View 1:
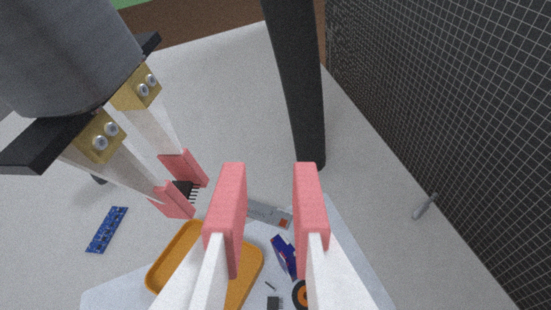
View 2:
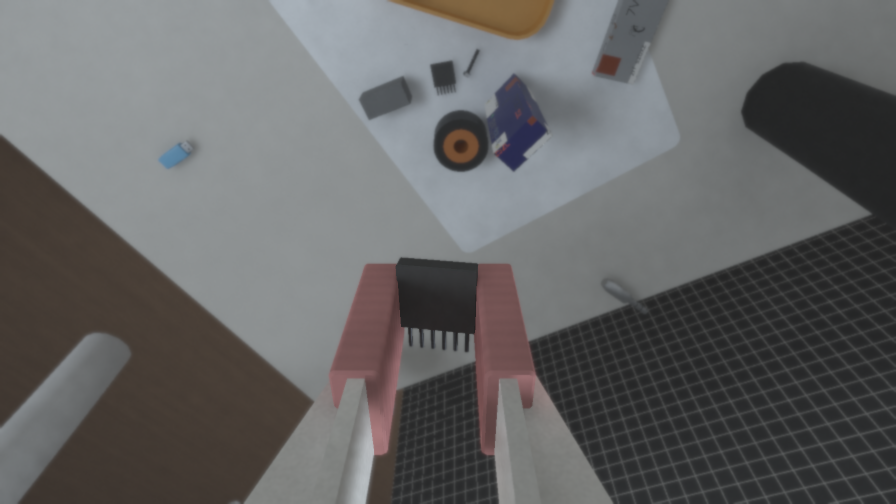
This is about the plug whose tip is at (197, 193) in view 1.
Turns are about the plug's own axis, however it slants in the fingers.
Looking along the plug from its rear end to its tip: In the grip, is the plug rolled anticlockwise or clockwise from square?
clockwise
